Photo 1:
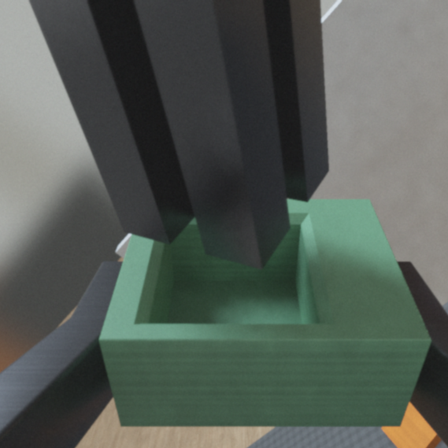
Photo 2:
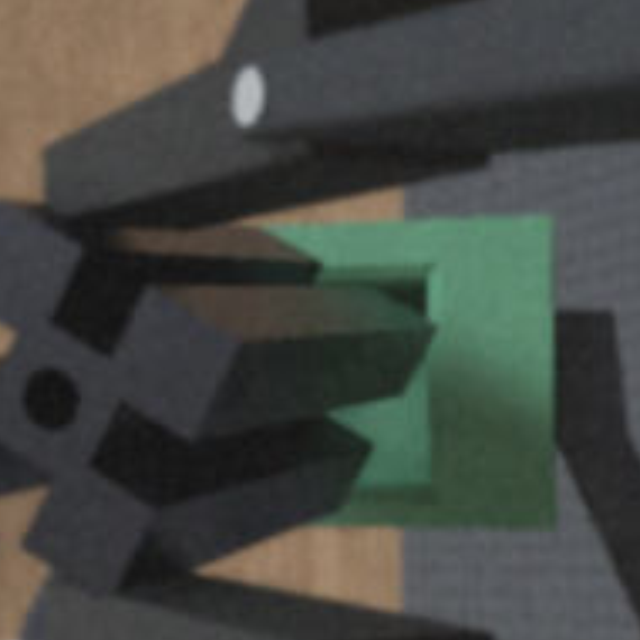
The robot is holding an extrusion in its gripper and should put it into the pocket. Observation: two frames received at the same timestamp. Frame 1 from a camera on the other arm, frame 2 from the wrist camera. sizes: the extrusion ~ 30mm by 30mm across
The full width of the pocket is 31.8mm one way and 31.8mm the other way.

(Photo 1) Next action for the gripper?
Tilt the extrusion's tail end 10° to the right and 3° away from the viewer, pivoting on its tip. Roll it 30° anticlockwise, as seen from its tail end. Shift the extrusion 1 mm to the right and 2 mm toward the viewer. Then guide it straight in.

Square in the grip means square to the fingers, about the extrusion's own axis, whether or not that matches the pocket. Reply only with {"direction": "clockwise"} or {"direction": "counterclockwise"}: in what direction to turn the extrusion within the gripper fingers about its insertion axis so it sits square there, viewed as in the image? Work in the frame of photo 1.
{"direction": "counterclockwise"}

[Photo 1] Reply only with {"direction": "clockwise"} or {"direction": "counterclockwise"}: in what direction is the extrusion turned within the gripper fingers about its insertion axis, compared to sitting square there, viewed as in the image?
{"direction": "clockwise"}
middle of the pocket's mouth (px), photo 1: (234,260)
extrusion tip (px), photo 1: (229,200)
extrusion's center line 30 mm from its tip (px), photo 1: (195,47)
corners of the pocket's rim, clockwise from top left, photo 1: (167,217), (301,217), (321,316), (146,316)
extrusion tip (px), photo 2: (299,367)
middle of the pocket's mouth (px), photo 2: (320,384)
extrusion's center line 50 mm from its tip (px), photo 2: (159,385)
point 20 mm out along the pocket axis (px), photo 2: (298,383)
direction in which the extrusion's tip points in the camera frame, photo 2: [0.43, -0.04, 0.90]
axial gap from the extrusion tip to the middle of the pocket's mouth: 13 mm
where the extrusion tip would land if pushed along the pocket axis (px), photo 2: (313,369)
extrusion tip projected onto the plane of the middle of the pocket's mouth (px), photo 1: (229,253)
